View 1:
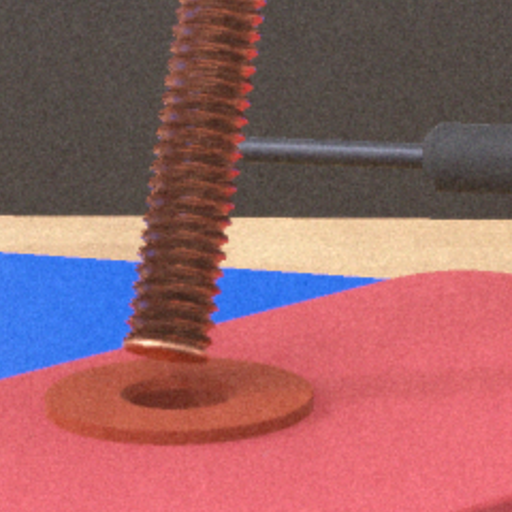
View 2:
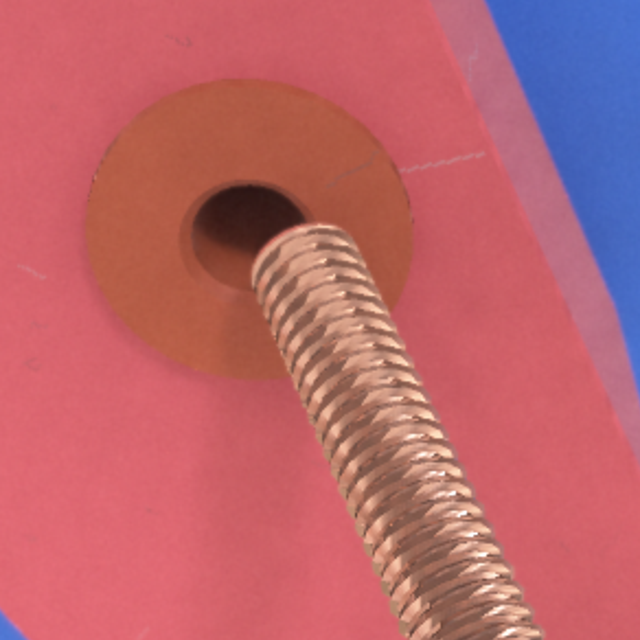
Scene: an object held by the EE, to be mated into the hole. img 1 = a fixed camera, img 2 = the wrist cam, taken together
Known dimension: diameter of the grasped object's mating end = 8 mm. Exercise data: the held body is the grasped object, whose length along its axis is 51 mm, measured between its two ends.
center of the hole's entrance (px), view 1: (179, 393)
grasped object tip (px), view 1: (165, 355)
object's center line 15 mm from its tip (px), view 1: (192, 187)
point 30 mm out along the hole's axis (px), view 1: (171, 50)
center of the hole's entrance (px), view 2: (250, 245)
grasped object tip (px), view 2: (302, 261)
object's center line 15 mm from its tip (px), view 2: (377, 426)
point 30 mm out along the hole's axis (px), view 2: (228, 522)
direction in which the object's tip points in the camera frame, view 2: [-0.35, -0.82, 0.45]
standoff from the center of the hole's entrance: 2.4 mm
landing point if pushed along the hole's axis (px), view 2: (302, 244)
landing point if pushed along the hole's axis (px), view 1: (166, 382)
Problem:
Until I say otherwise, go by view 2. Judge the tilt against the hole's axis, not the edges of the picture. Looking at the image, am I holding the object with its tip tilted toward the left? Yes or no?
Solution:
Yes
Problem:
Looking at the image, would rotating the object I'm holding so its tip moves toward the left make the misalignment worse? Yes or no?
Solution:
Yes
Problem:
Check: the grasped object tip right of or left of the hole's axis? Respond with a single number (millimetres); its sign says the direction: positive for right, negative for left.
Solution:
3.7
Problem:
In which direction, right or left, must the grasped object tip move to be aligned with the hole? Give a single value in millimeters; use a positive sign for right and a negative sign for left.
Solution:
-3.7
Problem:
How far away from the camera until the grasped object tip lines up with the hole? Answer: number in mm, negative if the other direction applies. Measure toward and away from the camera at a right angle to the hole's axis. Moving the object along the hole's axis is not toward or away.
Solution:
0.4
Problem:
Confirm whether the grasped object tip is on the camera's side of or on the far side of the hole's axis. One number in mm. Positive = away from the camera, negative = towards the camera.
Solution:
-0.4
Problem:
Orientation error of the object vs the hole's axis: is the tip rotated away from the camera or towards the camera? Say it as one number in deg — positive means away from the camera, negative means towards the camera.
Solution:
-15
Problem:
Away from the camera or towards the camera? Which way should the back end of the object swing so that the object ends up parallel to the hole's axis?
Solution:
towards
